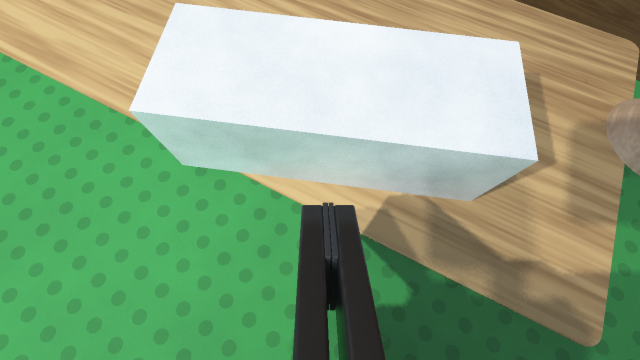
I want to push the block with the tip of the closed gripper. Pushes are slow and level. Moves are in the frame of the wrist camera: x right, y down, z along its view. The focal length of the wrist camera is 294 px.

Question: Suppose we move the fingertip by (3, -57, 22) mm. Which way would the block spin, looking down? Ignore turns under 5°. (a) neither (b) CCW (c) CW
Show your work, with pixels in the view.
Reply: The push goes from (327, 227) to (333, 92).
In the view, it goes mostly up.
The center of mass is at (334, 109). Projected to the push's height, it's at (336, 91).
The push's line passes through the center of mass.
Pushing up, through the center of mass, slides it with almost no turn.
Answer: a

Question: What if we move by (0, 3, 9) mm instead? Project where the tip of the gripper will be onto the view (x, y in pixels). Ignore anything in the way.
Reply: (326, 230)

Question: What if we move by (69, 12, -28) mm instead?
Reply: (577, 288)

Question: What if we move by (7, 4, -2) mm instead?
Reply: (345, 239)

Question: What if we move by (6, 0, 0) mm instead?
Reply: (344, 227)

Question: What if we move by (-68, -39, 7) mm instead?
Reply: (154, 125)

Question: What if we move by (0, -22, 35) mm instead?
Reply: (325, 170)
